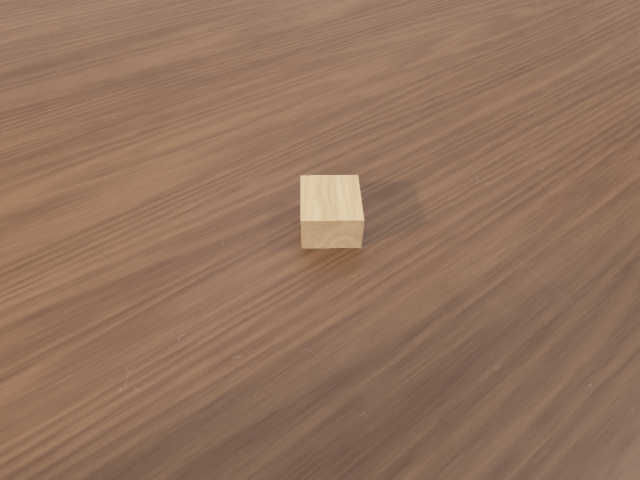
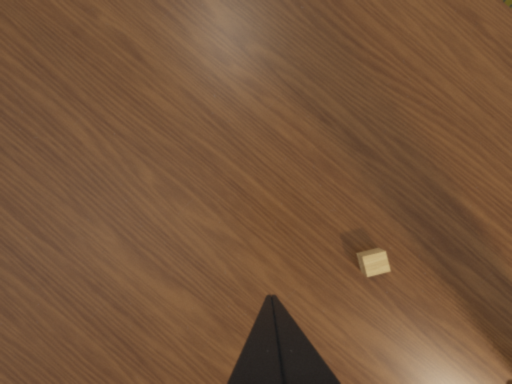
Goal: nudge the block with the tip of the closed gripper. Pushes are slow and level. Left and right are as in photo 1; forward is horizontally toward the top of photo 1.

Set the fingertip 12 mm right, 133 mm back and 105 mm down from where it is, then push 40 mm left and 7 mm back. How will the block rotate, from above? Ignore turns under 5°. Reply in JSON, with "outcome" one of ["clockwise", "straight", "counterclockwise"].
{"outcome": "clockwise"}
